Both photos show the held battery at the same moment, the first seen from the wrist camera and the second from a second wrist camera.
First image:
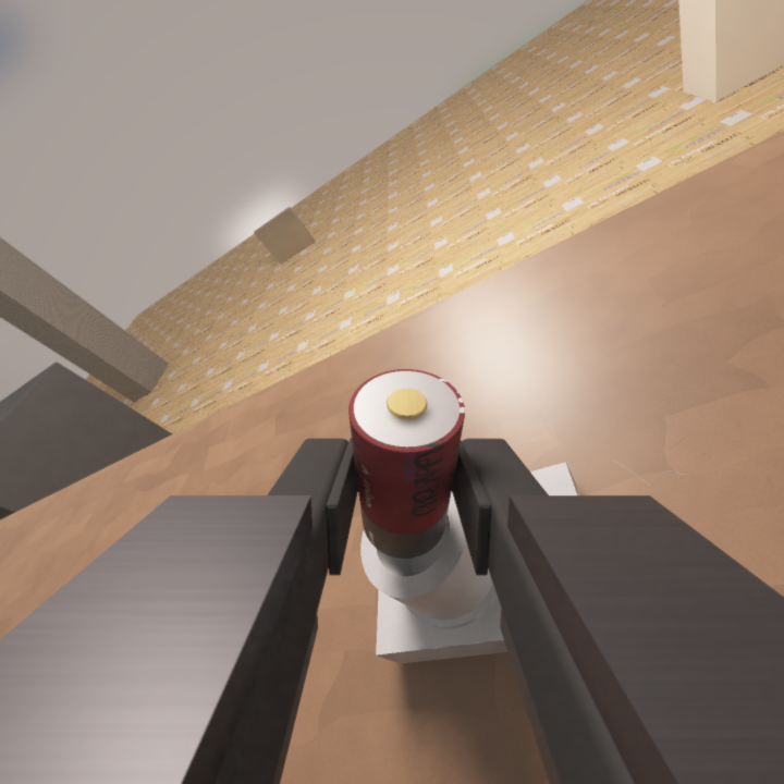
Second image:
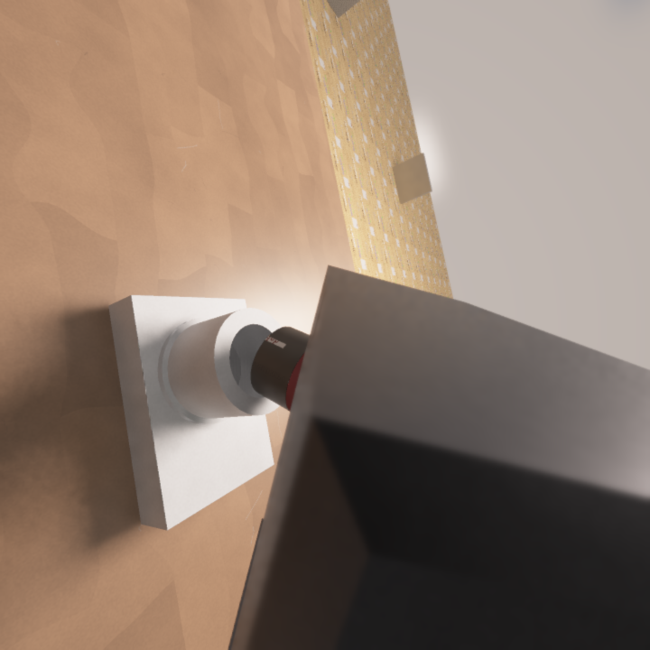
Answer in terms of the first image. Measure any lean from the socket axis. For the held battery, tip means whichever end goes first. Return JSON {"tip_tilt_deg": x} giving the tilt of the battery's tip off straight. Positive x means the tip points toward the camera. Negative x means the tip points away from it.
{"tip_tilt_deg": -21}
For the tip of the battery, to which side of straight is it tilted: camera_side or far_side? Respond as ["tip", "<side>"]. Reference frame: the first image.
["tip", "far_side"]
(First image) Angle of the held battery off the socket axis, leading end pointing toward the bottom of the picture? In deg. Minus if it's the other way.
22
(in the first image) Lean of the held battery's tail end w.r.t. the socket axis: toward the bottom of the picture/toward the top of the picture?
up
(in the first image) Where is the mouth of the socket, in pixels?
[411, 532]
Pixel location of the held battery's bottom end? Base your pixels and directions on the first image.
[404, 517]
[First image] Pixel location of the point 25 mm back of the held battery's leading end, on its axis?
[405, 470]
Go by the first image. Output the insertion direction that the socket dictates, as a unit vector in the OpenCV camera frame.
[0.51, 0.60, 0.62]
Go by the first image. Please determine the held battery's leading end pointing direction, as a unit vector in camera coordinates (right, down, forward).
[0.00, 0.72, 0.69]
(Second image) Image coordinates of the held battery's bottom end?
[276, 360]
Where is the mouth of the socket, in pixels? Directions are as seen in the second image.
[259, 360]
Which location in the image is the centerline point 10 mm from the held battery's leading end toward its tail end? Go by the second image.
[298, 371]
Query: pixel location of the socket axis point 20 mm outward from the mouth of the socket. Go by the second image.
[302, 351]
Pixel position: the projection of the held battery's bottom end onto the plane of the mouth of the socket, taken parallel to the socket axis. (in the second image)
[263, 362]
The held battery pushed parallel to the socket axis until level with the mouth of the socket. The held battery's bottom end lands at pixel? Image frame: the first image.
[414, 525]
